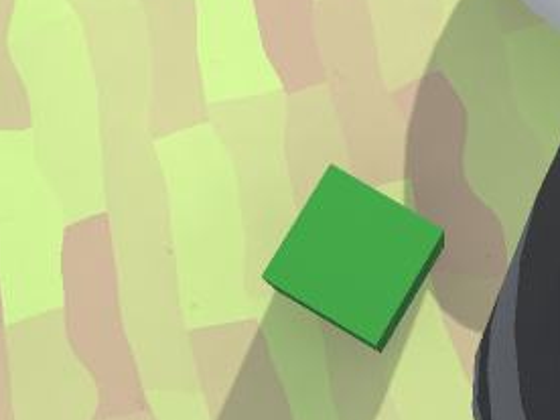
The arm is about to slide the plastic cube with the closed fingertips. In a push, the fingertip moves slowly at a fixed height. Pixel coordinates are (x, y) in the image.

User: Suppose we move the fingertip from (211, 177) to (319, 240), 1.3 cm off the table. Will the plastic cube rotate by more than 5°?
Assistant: No

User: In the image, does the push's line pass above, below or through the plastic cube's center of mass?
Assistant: Through it

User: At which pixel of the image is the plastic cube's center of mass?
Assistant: (356, 261)
